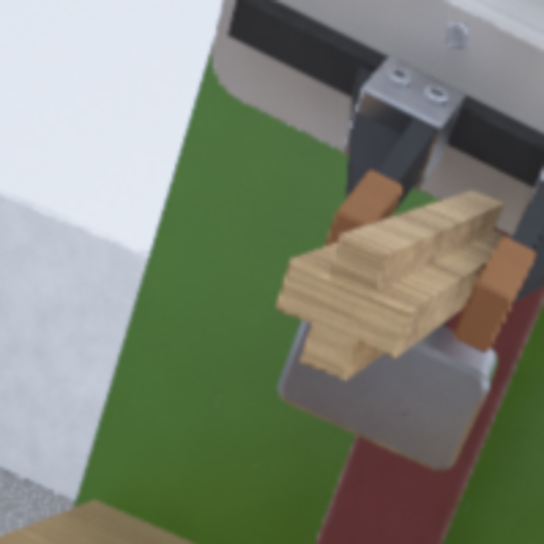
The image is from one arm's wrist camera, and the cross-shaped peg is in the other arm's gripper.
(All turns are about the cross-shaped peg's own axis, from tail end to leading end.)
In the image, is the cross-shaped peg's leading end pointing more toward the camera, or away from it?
Toward

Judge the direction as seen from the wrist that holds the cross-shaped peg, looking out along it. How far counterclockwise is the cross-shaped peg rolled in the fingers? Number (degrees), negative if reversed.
-5

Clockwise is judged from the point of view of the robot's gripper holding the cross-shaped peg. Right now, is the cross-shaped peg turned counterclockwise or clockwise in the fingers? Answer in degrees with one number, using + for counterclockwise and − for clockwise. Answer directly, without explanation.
-5

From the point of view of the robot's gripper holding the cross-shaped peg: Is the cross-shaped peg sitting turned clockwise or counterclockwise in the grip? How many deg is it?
Clockwise, 5°
